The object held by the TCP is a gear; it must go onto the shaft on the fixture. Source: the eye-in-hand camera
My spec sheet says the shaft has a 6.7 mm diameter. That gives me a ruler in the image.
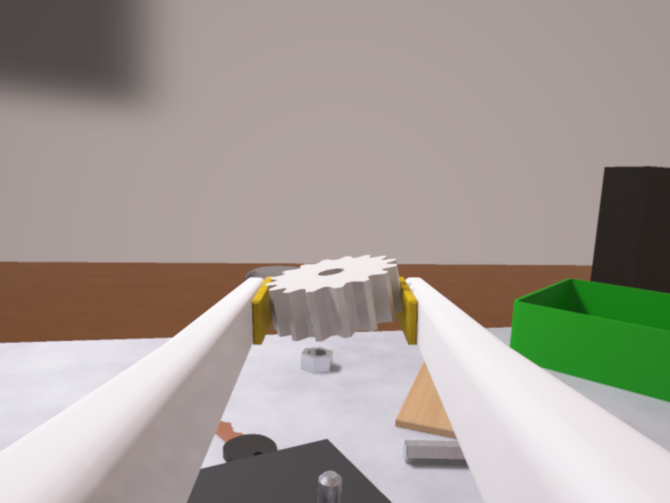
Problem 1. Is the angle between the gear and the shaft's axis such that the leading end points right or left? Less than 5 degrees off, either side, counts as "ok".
right
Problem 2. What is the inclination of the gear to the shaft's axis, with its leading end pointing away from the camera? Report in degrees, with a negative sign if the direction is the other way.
3
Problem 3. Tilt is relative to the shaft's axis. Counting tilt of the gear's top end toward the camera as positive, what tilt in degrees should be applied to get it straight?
-3°
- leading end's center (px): (339, 316)
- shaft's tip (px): (330, 474)
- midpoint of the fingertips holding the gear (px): (335, 294)
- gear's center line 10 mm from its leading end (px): (332, 280)
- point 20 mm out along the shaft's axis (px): (334, 407)
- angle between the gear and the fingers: 89 degrees
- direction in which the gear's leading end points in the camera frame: [0.17, 0.97, 0.18]
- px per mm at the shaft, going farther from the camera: 2.1
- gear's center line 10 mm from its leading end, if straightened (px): (340, 279)
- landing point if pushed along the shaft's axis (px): (330, 474)
